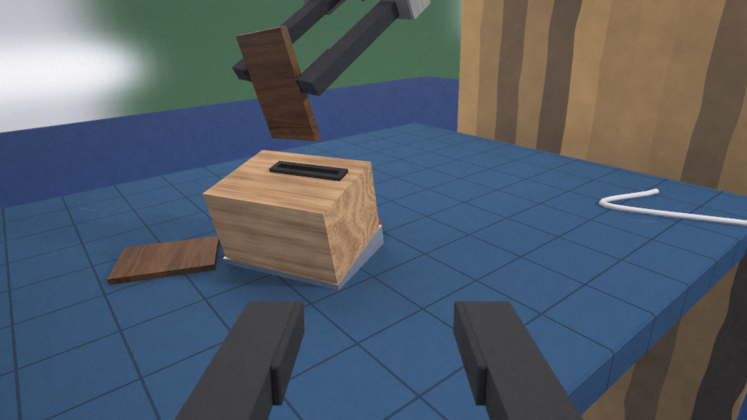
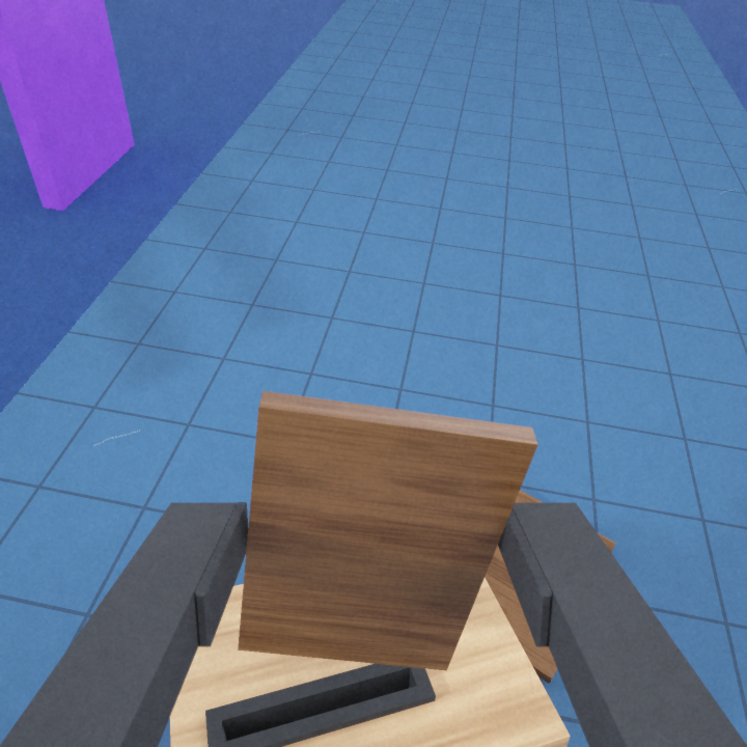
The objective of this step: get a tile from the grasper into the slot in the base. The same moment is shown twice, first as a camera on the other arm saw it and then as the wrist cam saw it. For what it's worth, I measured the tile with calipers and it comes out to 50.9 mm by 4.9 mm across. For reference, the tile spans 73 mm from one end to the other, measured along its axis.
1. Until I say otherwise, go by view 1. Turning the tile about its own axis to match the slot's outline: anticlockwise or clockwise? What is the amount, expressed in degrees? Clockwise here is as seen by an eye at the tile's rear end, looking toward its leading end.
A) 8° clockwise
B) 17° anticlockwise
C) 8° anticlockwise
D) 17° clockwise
B
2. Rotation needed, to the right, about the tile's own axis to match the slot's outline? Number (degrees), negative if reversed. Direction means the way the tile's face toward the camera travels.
17
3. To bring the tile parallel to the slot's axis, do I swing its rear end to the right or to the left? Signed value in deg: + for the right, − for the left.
6
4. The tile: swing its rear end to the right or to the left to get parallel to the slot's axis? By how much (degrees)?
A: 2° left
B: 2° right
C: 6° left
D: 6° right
D
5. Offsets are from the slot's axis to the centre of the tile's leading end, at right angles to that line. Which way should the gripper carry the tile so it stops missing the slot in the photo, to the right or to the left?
It should carry it to the right.
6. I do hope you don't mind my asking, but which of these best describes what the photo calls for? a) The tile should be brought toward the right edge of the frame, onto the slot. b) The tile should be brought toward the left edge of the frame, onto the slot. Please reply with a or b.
a
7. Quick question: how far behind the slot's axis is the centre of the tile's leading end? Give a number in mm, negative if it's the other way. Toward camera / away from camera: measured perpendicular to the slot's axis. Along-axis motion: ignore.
5.0
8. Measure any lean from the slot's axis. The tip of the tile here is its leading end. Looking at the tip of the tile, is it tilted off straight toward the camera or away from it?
Toward
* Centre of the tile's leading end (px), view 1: [295, 138]
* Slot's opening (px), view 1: [307, 168]
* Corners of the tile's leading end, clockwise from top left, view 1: [272, 138], [277, 135], [321, 138], [315, 141]
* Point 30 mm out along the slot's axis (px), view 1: [299, 130]
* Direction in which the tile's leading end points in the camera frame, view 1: [0.23, 0.87, 0.44]
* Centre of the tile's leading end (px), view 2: [344, 651]
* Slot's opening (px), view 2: [321, 702]
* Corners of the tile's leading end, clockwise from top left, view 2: [241, 632], [444, 652], [446, 671], [237, 650]
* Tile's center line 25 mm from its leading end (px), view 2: [360, 586]
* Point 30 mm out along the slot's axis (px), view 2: [316, 634]
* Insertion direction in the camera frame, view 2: [-0.01, 0.83, 0.56]
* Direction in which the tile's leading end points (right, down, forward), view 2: [-0.17, 0.82, 0.54]
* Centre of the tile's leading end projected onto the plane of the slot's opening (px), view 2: [345, 702]
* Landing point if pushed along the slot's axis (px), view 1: [301, 166]
